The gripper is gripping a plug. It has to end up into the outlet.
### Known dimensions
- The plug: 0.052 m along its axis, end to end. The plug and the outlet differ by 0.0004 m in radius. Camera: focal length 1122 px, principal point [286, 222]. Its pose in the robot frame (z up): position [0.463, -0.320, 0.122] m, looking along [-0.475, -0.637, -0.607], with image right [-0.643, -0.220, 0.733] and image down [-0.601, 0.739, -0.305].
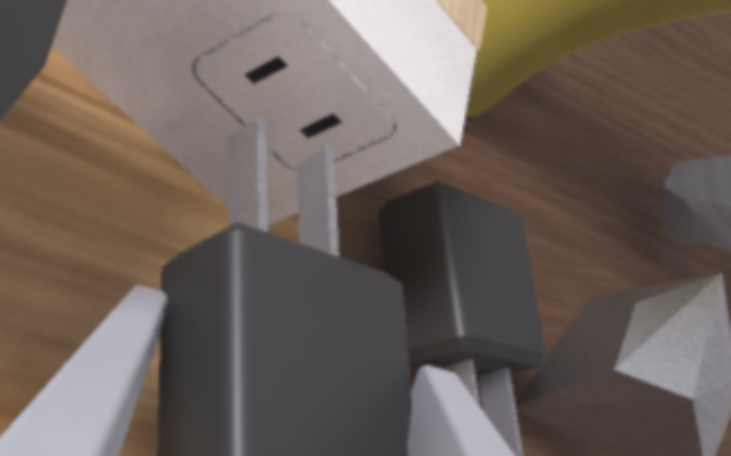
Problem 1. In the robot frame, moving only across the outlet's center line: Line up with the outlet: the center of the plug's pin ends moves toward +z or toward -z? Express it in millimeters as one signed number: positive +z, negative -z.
-1.7
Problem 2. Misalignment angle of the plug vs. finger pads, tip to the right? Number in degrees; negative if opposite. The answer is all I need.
-14
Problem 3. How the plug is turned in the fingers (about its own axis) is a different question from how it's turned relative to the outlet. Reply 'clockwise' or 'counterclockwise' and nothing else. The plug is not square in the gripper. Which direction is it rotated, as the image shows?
clockwise
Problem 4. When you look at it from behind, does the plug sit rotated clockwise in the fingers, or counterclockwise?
clockwise
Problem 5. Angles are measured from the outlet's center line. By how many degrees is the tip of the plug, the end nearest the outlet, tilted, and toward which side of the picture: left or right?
17° to the left
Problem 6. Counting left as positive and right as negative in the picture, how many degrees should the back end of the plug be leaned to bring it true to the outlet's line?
17°
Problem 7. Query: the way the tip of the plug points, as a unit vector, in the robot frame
[0.35, -0.94, -0.01]
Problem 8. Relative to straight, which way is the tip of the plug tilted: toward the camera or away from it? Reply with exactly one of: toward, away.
toward
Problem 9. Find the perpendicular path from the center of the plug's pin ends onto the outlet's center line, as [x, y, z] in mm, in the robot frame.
[-1.0, 0.0, -1.7]
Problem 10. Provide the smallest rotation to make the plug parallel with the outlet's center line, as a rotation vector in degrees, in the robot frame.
[0, 0, -21]
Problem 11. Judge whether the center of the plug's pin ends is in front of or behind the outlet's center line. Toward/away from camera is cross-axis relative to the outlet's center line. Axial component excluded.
In front
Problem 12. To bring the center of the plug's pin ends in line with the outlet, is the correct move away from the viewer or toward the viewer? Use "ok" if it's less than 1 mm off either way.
Away
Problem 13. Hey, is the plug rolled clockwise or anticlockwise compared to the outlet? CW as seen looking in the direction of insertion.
Anticlockwise
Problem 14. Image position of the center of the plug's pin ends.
[281, 141]
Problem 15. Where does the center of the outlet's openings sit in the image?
[293, 98]
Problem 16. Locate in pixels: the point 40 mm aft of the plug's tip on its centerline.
[288, 417]
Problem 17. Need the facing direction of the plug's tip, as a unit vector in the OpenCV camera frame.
[-0.03, -0.90, 0.43]
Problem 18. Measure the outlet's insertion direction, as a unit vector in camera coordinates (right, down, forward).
[0.22, -0.74, 0.64]
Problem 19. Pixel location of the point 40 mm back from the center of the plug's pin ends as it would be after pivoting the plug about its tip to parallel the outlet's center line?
[206, 374]
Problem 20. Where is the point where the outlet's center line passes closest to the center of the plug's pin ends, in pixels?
[277, 149]
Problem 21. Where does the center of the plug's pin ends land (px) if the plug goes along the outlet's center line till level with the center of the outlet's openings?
[297, 90]
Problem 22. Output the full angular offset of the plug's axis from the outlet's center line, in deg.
21 degrees
